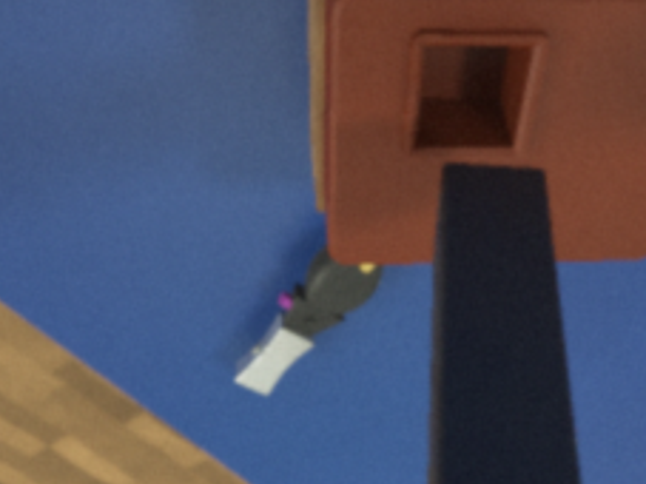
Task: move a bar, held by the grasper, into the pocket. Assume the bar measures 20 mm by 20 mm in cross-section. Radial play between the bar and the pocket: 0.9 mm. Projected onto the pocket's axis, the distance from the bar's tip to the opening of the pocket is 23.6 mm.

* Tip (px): [487, 213]
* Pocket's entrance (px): [472, 102]
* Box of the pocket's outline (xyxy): [415, 48, 535, 151]
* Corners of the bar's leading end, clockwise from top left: [442, 161], [547, 168], [529, 261], [432, 254]
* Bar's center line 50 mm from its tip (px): [494, 379]
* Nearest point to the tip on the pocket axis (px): [490, 175]
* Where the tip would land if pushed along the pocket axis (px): [470, 141]
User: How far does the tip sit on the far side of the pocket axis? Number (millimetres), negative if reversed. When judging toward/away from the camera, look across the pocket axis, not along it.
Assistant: 8
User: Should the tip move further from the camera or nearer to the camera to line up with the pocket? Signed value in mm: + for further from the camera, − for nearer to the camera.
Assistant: -8
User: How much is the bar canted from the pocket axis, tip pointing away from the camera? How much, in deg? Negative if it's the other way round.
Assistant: 9
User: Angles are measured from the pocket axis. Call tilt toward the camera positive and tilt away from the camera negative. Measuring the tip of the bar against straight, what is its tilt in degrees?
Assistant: -9°
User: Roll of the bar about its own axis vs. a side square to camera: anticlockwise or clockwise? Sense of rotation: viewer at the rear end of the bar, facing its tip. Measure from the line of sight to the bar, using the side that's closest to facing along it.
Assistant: Clockwise
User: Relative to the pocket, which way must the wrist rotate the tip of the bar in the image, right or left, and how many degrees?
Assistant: Left, 6 degrees
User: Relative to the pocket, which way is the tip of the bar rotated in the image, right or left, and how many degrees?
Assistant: Right, 6 degrees
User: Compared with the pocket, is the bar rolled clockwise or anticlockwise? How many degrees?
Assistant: Anticlockwise, 1°
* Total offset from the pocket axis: 8 mm
